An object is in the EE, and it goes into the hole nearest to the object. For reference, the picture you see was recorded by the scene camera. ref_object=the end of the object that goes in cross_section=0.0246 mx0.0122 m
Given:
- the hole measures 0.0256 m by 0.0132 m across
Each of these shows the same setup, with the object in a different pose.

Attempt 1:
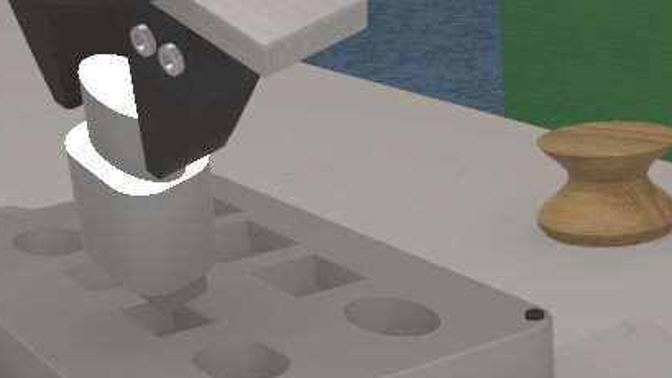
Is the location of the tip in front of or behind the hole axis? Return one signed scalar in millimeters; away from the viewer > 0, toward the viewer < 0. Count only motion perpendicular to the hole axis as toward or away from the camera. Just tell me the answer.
1.3

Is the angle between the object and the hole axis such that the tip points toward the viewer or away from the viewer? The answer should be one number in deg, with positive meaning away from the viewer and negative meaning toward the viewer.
24

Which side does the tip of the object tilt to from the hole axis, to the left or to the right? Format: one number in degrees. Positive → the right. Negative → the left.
-2

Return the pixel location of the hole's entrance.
(165, 313)

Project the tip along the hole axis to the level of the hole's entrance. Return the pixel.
(158, 313)

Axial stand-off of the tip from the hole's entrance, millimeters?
8.4 mm

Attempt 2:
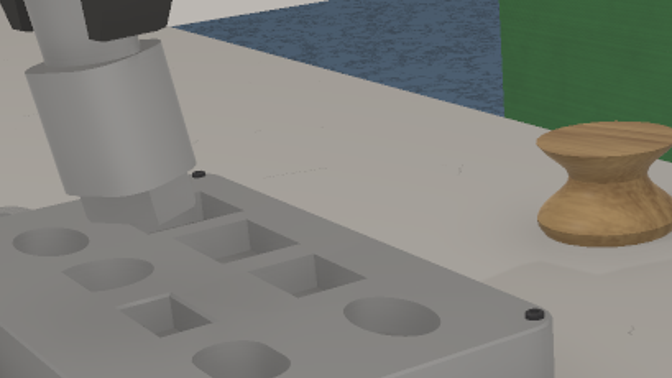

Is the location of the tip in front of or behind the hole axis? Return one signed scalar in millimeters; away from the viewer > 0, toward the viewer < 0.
6.2

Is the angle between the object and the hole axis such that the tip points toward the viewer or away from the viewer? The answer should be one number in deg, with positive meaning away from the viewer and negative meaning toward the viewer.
0

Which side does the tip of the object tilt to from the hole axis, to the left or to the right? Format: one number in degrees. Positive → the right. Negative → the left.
8

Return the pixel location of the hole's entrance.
(165, 313)

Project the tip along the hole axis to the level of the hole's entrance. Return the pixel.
(157, 306)

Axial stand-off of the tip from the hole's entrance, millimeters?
22.5 mm

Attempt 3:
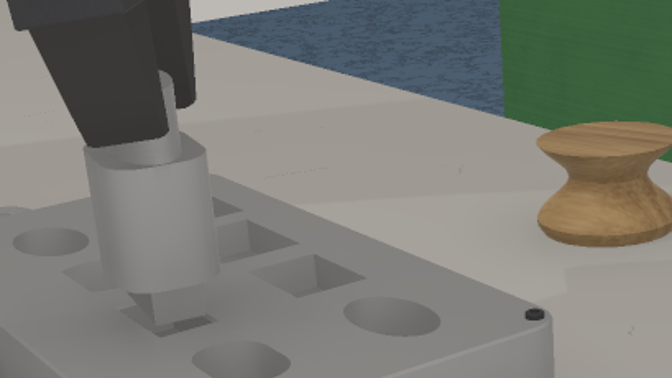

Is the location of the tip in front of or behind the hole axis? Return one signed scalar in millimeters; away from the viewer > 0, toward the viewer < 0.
-0.3

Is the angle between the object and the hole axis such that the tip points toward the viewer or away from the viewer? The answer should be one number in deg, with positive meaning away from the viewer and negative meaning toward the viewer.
2

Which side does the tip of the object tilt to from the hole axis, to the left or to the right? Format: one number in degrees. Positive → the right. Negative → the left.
-1

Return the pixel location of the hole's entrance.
(165, 313)

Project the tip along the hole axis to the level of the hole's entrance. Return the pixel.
(167, 314)

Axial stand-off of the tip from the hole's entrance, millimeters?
2.5 mm

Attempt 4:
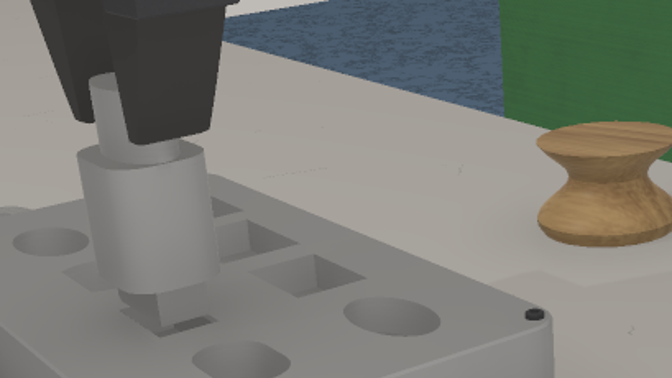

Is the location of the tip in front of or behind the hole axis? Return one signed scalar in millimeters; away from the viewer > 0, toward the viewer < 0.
0.0

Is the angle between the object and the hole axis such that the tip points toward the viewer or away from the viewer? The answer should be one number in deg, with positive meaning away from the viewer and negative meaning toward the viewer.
0

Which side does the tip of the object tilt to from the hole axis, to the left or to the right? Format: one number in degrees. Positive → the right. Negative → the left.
0

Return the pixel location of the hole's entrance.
(165, 313)

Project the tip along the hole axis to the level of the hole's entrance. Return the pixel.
(165, 313)

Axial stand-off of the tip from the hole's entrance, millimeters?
1.6 mm

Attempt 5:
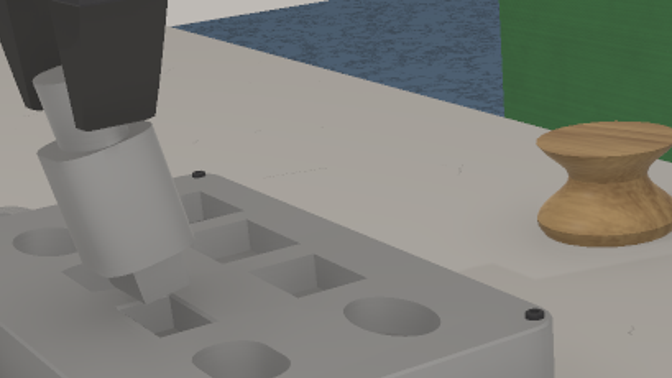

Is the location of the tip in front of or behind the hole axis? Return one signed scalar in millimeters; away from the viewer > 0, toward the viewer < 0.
8.7

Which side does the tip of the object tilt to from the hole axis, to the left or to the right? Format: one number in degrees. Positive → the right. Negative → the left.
12

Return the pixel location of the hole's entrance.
(165, 313)

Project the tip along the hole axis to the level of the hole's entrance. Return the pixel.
(154, 303)

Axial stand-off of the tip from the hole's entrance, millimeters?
4.5 mm

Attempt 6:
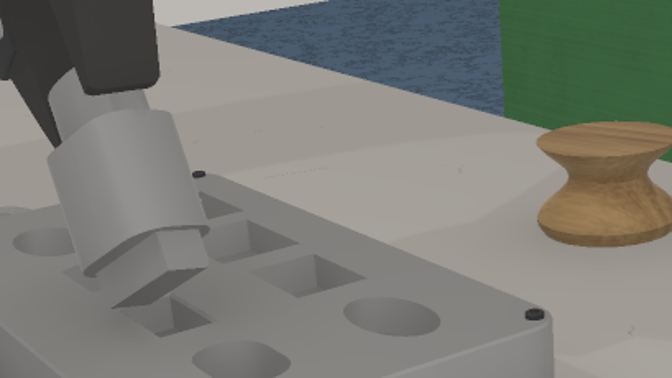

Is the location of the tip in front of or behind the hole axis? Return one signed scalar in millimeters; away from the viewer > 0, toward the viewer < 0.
-5.3

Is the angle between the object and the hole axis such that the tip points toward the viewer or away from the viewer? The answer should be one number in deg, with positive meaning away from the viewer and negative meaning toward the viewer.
-33

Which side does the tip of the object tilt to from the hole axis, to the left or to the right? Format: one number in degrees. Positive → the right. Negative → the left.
9

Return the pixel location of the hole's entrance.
(165, 313)

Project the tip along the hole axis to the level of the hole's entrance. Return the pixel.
(163, 321)

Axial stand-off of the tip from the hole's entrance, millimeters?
8.1 mm

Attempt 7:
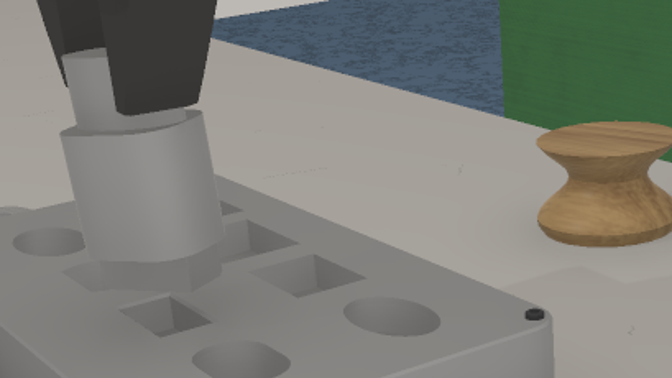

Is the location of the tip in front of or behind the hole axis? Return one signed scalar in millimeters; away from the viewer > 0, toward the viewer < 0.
-2.4

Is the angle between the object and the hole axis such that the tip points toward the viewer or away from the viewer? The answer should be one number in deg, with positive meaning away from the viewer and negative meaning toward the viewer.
-2

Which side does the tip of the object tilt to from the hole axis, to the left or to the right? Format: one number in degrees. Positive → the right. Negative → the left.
3

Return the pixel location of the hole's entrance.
(165, 313)

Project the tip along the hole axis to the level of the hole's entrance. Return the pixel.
(169, 316)

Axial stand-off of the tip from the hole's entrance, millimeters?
8.4 mm

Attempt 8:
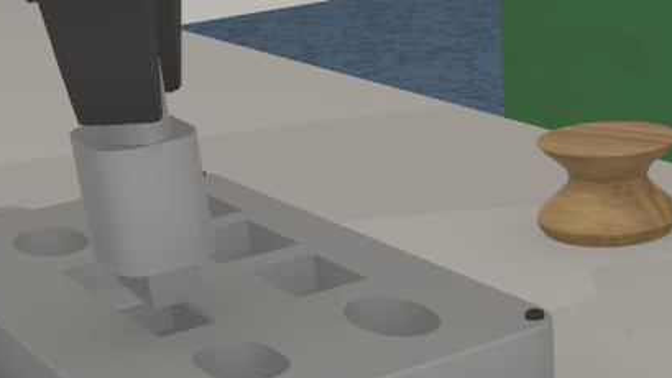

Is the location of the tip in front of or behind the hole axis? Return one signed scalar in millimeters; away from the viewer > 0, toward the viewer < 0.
-2.5

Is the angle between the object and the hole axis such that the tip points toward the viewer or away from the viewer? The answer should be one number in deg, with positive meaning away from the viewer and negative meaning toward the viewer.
1

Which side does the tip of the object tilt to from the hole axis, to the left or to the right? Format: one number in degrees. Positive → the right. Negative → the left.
1

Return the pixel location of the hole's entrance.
(165, 313)

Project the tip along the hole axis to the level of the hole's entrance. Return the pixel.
(164, 317)

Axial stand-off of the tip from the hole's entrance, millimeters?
7.0 mm
